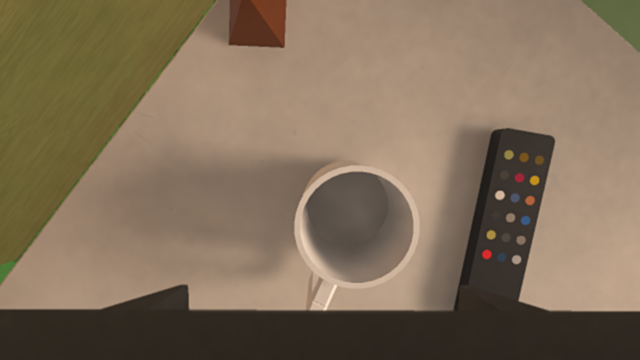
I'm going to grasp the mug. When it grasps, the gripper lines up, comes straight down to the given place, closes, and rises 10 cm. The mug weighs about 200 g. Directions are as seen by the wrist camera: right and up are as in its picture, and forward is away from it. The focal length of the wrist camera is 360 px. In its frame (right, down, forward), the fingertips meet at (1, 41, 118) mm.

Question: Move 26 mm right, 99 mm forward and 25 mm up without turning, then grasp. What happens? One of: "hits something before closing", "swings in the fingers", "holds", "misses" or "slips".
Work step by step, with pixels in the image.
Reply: Open fingertips: (291, 207) and (437, 207)
Their height above the table: 83 mm
Way in: clear.
The fingers overlap it by 6 mm from their tips.
Width at the pads: 72 mm
Once gripped, the pads press on it about 10° from head-on.
Weight: about 200 g
Center of mass: (347, 220), 20 mm horizontally from the middle of where it's gripped
The pads can hold that.
Answer: holds

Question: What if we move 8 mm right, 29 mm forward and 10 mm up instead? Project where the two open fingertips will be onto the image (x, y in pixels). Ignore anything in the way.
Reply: (234, 257) and (451, 258)

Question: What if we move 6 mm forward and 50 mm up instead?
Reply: (195, 154) and (452, 153)

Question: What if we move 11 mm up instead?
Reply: (189, 272) and (458, 272)
